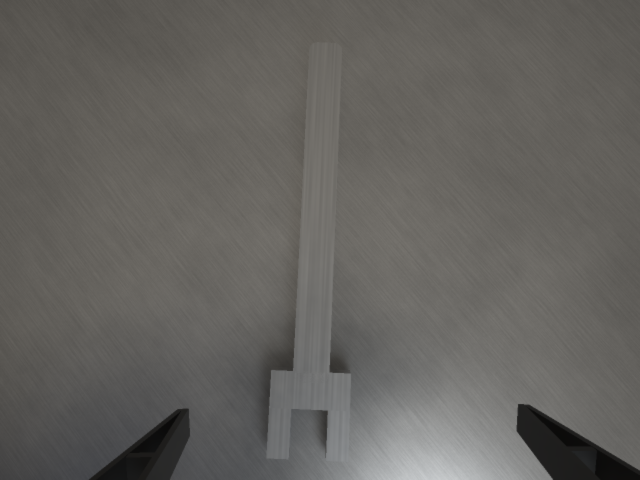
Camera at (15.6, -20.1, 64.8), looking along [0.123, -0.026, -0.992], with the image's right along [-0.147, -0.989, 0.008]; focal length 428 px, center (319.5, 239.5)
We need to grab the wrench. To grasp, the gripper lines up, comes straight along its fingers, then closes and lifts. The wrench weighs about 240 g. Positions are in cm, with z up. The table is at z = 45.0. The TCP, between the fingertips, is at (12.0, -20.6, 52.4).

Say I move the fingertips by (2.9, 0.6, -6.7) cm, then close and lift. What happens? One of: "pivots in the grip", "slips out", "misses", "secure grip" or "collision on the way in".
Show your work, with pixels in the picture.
Open fingertips: (214, 310) and (420, 308)
Their height above the table: 0.7 cm
Way in: clear.
The fingers overlap it by 0.3 cm from their tips.
Width at the pads: 1.5 cm
Once gripped, the pads press on it head-on.
Weight: about 240 g
Center of mass: (316, 258)
The pads can hold that.
Answer: secure grip

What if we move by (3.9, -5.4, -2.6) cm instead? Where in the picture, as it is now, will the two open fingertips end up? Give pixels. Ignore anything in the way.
(352, 260) and (610, 258)

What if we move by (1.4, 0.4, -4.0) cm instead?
(205, 353) and (449, 350)

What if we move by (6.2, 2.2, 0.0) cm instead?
(91, 214) and (401, 211)

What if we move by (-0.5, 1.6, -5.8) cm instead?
(192, 400) and (415, 397)

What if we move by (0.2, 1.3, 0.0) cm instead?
(141, 421) and (470, 416)

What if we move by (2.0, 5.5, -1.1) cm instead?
(13, 371) and (311, 367)

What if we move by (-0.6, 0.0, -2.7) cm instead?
(215, 416) and (483, 412)
